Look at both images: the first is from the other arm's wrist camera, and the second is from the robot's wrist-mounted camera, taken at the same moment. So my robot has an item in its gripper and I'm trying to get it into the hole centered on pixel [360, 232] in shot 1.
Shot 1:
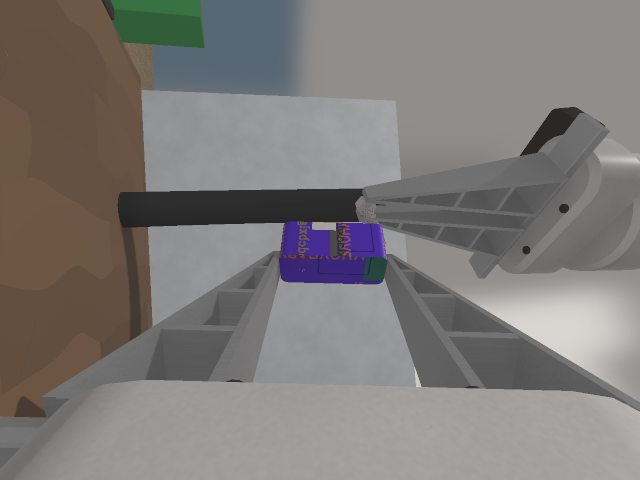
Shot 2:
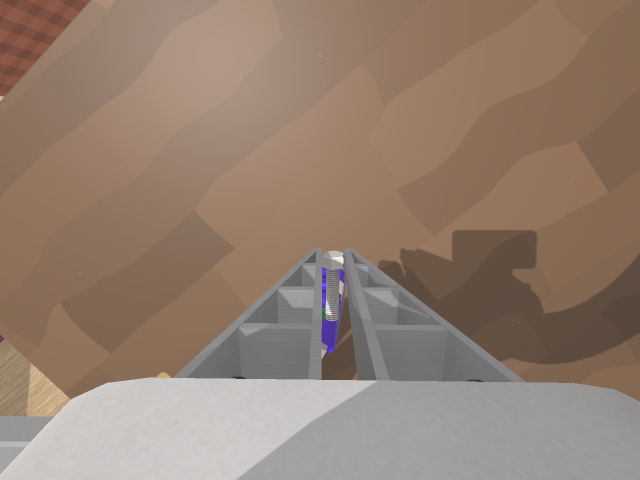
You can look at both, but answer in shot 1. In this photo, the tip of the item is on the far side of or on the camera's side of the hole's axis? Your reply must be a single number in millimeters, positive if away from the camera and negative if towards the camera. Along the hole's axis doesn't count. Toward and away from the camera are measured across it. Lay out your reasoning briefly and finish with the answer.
Shot 1: tip at [380, 244], hole at [360, 232]
Shot 2: tip at [331, 318], hole at [317, 303]
Let g be the gap along the axis, d the offset away from shot 1's camera, and s the offset to the right in shot 1
s ≈ 8.3 mm
In shot 1 it looks -6.5 mm out along the axis: 0.7 g - 0.71 d + 0.03 s = -6.5
In shot 2 it looks 6.5 mm across the axis (right is positive): 0.94 d - 0.35 s = 6.5
Solving: g = 0.5 mm, d = 10.0 mm
Final answer: 10.0
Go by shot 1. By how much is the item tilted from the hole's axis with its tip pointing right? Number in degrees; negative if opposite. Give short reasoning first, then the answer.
Tip at [380, 244]
30 mm back along its center line: [365, 202]
If it were straight, that would be at [374, 204]
The difference has a component of 9.6 px left
At about 1.89 px/mm, that's 9.6 / 1.89 = 5.1 mm
Its back end leans asin(5.1 / 30) = 10° that way, so its tip points right
Final answer: 10
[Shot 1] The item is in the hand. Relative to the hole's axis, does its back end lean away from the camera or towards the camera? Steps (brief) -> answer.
Tip at [380, 244]
30 mm back along its center line: [365, 202]
If it were straight, that would be at [374, 204]
The difference has a component of 3.3 px towards the camera
At about 1.43 px/mm, that's 3.3 / 1.43 = 2.3 mm
Its back end leans asin(2.3 / 30) = 4° that way, so its tip points away from the camera
Final answer: towards
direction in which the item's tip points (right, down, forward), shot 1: [0.16, 0.74, -0.65]
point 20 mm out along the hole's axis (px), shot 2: [318, 268]
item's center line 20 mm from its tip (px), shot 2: [332, 277]
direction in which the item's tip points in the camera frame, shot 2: [-0.01, 0.96, 0.29]
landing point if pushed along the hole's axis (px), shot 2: [331, 319]
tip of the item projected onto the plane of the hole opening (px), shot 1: [380, 245]
